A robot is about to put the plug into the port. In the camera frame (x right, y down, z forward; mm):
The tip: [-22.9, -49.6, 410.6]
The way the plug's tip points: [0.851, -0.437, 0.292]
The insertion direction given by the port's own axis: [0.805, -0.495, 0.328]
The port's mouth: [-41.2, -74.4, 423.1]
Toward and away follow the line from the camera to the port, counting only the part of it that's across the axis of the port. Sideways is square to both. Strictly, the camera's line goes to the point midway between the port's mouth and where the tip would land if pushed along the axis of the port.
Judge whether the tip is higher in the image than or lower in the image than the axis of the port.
lower
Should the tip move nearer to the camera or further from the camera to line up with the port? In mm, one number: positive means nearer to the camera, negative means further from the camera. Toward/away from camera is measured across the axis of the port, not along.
-17.8
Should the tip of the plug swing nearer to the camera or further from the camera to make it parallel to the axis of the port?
further
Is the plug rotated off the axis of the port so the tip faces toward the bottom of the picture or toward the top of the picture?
down
